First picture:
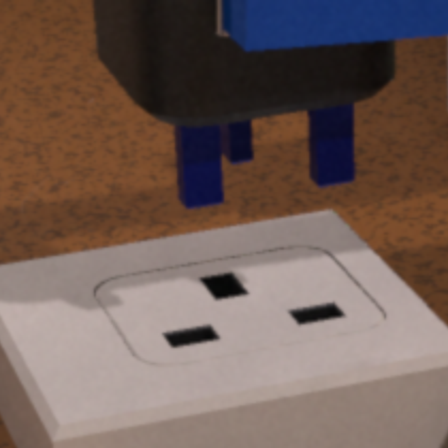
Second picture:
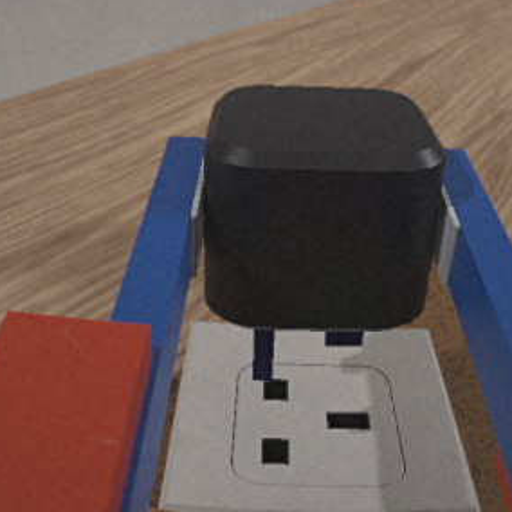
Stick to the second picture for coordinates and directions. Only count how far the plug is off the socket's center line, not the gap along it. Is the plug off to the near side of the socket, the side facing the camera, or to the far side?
near
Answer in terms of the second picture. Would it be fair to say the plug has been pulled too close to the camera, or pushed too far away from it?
pulled
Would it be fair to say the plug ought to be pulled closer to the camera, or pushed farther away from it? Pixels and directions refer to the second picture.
pushed
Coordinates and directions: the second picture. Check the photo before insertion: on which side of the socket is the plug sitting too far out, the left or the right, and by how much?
The left, 4 mm
